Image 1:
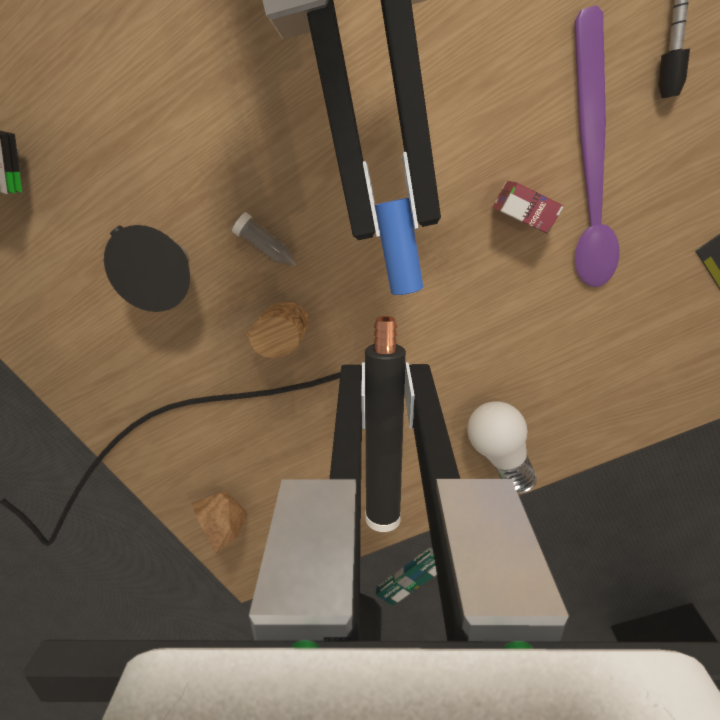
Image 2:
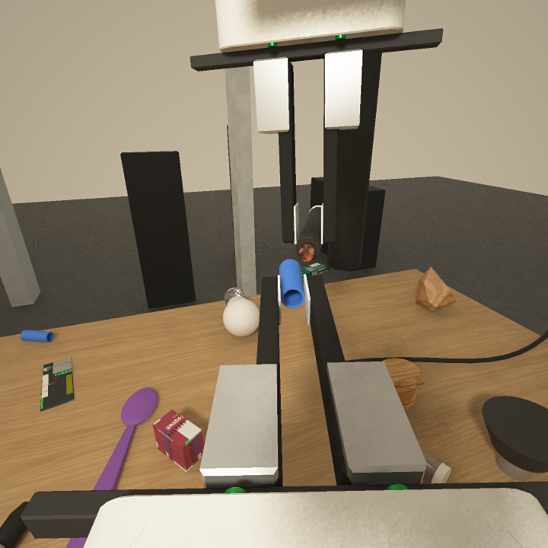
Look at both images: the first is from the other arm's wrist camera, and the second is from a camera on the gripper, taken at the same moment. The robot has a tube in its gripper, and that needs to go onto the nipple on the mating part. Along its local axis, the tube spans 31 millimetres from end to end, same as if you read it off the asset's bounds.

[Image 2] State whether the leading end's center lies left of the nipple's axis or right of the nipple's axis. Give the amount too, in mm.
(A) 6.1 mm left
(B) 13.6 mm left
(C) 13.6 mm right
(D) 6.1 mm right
A
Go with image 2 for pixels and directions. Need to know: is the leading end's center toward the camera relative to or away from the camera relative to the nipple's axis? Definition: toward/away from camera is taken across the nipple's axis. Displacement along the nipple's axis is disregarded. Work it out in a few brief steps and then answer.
Image 2: leading end at (289, 268), nipple at (305, 256)
Image 1: leading end at (407, 290), nipple at (385, 319)
Let g be the gap along the axis, d the offset away from image 2's camera, and s the offset to the right in image 2
s ≈ -6.1 mm
In image 2 it looks 9.2 mm out along the axis: 0.38 g + 0.93 d + 0.04 s = 9.2
In image 1 it looks 10.3 mm out along the axis: 0.95 g + 0.31 d + 0.09 s = 10.3
Solving: g = 9.4 mm, d = 6.3 mm
Final answer: away
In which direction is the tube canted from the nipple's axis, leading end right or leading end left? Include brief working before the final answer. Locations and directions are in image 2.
Leading end at (289, 268)
30 mm back along its center line: (292, 296)
If it were straight, that would be at (280, 293)
The difference has a component of 12.8 px right
At about 2.08 px/mm, that's 12.8 / 2.08 = 6.2 mm
Its rear end leans asin(6.2 / 30) = 12° that way, so its leading end points left
Final answer: left
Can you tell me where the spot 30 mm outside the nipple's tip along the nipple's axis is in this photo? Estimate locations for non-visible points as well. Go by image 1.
(386, 234)
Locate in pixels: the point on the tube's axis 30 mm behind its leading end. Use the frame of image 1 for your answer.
(392, 204)
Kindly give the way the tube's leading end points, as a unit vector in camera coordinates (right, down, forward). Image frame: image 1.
[0.20, 0.92, 0.34]
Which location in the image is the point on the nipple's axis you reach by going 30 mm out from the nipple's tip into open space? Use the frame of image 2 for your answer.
(298, 277)
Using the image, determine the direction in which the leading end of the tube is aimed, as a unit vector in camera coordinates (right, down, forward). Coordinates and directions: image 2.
[0.00, -0.46, 0.89]
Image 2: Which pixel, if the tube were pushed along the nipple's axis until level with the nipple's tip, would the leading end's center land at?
(292, 262)
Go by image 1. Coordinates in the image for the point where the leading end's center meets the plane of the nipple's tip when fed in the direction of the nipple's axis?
(406, 315)
